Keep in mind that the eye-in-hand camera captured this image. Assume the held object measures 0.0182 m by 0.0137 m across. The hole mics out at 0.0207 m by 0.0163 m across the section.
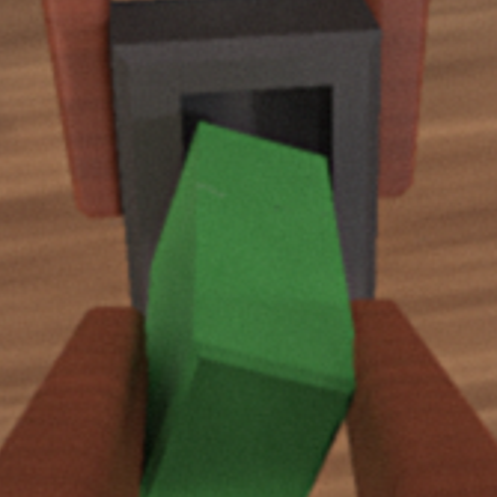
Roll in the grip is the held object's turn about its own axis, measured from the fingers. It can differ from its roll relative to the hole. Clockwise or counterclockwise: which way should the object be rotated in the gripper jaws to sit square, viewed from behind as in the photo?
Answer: Counterclockwise

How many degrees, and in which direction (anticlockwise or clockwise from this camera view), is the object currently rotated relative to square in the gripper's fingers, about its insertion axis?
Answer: 19.2°, clockwise

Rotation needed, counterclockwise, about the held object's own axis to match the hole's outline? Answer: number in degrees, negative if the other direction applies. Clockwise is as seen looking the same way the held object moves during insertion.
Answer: 19.4
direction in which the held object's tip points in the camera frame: [-0.05, -0.43, 0.90]
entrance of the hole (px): (259, 176)
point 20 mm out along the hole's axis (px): (282, 272)
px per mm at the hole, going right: 9.2
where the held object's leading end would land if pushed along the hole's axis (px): (233, 197)

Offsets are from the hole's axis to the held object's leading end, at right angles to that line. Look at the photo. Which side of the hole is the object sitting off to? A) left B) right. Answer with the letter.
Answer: A

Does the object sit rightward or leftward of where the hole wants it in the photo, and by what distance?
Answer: Leftward, 3.2 mm

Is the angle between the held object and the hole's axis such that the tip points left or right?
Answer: right

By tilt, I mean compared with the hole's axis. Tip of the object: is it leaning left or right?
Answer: Right.
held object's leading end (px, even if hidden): (236, 209)
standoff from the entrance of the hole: 2.7 mm

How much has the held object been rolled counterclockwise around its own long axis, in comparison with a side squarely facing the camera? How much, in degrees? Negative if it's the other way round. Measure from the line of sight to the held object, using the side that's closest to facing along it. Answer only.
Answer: -19.0
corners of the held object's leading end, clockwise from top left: (205, 127), (315, 158), (265, 285), (160, 257)
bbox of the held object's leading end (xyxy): [160, 127, 315, 285]

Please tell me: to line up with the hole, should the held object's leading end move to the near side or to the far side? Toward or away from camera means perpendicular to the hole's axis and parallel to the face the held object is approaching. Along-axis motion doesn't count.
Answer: near side

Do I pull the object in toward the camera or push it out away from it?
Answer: Pull it in toward the camera, 1.8 mm.
